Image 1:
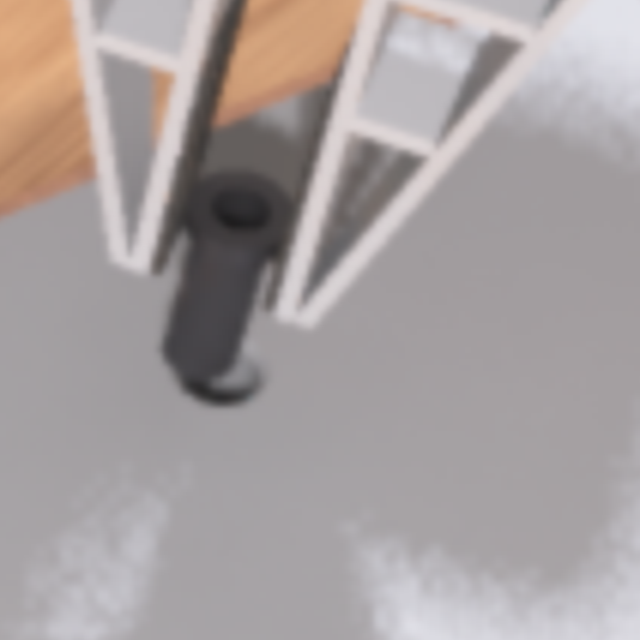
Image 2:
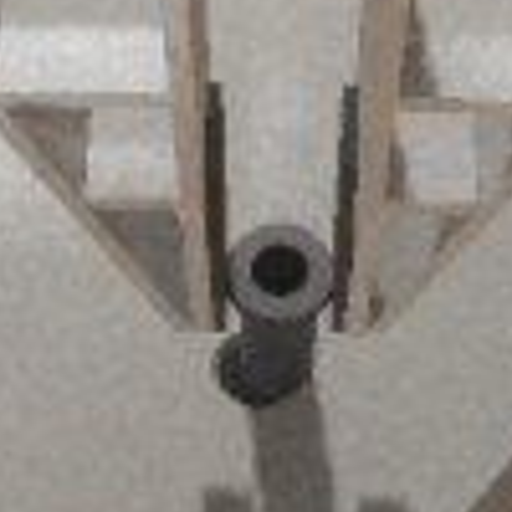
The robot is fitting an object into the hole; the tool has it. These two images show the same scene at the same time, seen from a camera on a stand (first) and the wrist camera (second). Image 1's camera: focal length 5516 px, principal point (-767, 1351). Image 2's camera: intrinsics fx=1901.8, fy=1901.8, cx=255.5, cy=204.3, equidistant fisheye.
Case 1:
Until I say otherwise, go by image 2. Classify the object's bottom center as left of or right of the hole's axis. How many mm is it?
2 mm right
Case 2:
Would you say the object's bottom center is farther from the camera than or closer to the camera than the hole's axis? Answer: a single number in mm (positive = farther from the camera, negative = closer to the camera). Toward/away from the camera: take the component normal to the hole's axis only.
0
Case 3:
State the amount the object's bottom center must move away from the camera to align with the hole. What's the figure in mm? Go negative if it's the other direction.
0
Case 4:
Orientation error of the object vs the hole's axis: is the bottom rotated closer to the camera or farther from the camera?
farther
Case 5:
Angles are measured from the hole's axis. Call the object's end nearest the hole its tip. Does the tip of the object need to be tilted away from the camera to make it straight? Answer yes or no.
no
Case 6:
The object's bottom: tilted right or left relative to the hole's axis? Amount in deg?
1.8° right
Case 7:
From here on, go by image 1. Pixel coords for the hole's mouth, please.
(220, 368)
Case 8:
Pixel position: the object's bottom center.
(199, 352)
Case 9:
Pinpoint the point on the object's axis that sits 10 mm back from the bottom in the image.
(224, 268)
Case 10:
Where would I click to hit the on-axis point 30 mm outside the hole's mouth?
(279, 115)
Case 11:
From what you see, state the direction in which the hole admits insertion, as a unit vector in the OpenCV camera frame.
[0.01, 0.49, 0.87]
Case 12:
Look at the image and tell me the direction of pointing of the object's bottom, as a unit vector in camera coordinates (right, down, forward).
[-0.04, 0.51, 0.86]
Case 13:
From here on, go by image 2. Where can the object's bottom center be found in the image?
(278, 362)
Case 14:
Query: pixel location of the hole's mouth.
(255, 369)
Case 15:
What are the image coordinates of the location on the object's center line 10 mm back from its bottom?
(279, 309)
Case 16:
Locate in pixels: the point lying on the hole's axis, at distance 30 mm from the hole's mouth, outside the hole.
(269, 177)
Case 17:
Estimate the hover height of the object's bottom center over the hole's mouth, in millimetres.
1
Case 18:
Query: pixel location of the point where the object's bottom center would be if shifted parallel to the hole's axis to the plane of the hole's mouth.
(277, 369)
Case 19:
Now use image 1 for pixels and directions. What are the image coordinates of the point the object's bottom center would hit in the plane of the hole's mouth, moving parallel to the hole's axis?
(197, 362)
